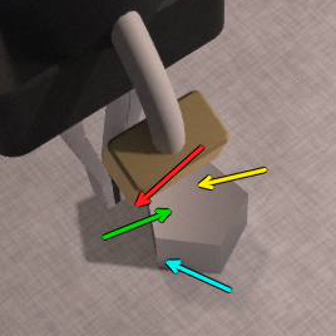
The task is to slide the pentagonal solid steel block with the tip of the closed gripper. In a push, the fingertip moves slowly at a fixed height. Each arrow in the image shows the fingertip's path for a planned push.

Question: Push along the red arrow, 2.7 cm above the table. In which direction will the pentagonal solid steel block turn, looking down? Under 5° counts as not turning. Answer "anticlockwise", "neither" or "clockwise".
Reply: anticlockwise
